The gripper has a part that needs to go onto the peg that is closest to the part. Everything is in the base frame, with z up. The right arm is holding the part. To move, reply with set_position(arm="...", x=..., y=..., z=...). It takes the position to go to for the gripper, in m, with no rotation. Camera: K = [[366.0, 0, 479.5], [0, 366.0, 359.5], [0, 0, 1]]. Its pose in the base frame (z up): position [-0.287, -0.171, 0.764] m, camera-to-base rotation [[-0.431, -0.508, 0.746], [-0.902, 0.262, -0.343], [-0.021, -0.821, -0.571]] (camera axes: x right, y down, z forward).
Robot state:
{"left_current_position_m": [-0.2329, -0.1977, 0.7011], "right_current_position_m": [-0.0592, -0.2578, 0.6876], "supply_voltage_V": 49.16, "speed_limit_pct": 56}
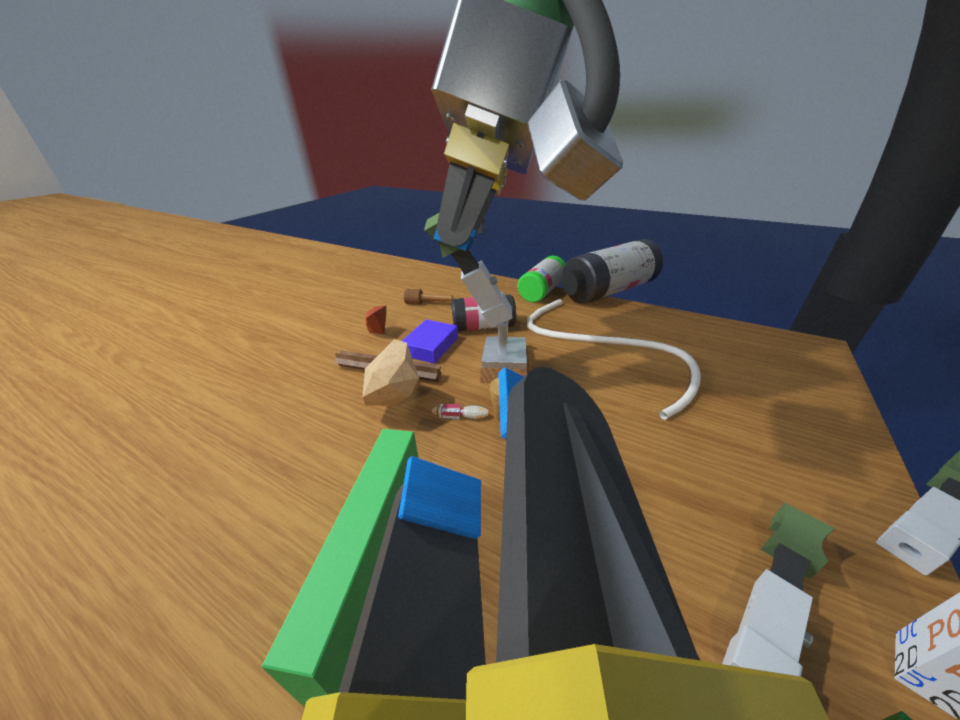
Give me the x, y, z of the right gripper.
[-0.0592, -0.2578, 0.6876]
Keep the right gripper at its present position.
set_position(arm="right", x=-0.0592, y=-0.2578, z=0.6876)
